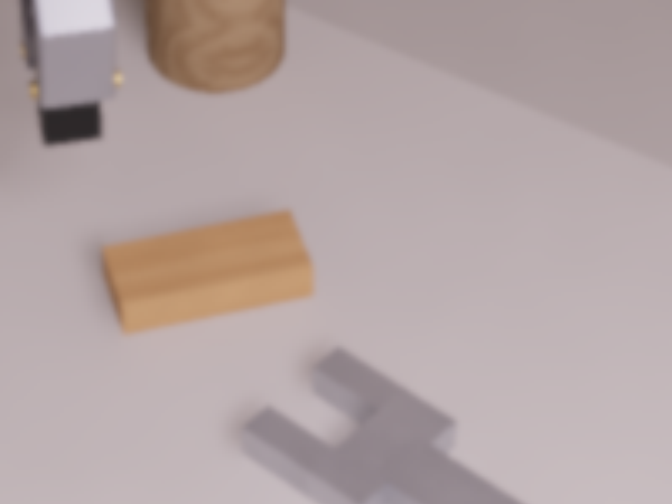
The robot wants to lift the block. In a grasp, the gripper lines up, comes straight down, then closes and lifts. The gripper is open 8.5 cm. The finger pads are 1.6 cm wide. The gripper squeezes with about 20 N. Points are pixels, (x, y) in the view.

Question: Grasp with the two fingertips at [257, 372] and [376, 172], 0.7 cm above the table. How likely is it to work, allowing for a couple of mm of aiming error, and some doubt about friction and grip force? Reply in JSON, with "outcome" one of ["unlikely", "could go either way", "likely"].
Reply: {"outcome": "unlikely"}
